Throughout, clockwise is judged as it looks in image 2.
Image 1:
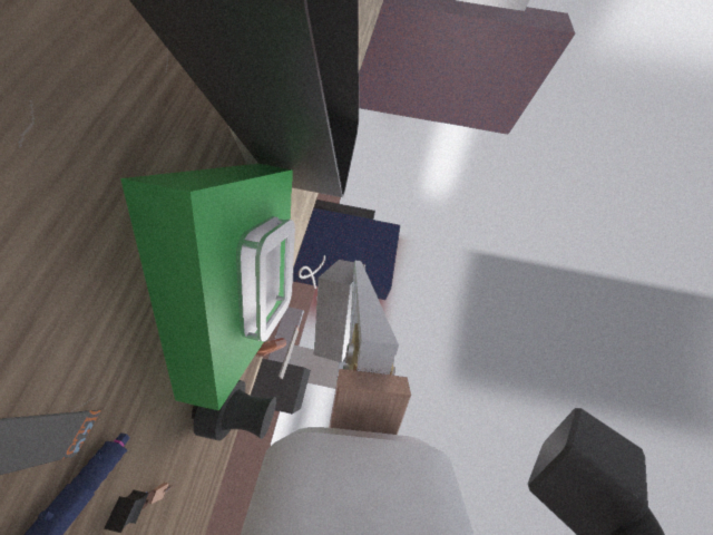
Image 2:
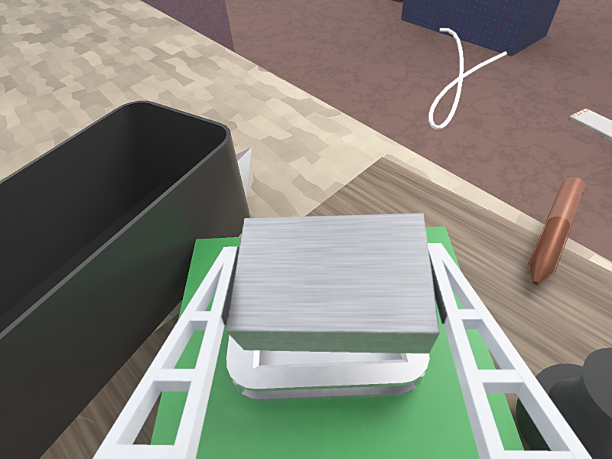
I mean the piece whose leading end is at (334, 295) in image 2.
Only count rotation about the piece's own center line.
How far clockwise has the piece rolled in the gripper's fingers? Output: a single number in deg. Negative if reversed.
+2
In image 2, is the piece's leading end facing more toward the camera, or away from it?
Away
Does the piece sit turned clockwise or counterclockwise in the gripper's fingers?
Clockwise
